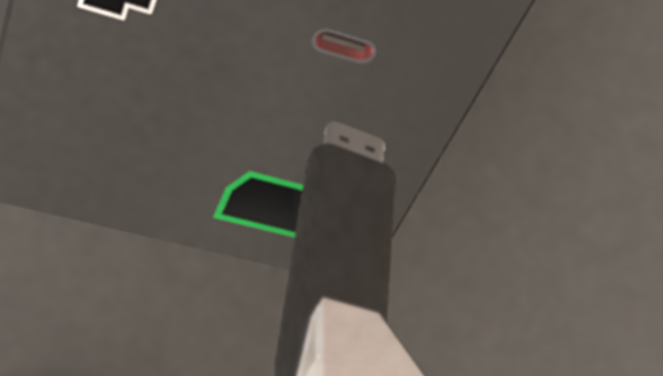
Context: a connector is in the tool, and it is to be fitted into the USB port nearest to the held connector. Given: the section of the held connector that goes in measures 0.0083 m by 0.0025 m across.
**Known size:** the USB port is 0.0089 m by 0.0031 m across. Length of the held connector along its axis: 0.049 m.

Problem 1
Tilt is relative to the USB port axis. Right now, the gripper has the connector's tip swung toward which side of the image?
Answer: Right
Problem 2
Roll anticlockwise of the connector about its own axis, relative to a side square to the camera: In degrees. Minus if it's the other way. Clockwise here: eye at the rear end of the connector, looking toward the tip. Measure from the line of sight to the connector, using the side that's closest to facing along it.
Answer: -18
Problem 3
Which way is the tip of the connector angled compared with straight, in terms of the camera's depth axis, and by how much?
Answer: Away from the camera, 4°
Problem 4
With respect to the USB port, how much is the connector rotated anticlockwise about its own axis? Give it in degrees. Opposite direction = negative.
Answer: 0
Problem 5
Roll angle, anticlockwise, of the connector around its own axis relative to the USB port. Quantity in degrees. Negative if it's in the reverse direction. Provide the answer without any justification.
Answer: 0
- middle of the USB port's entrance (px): (344, 46)
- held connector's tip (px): (355, 136)
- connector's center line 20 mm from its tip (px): (344, 235)
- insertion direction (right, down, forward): [-0.07, -0.70, 0.71]
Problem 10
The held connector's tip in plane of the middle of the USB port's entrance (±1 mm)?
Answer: no
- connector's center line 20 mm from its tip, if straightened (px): (369, 240)
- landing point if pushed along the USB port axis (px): (343, 46)
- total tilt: 9°
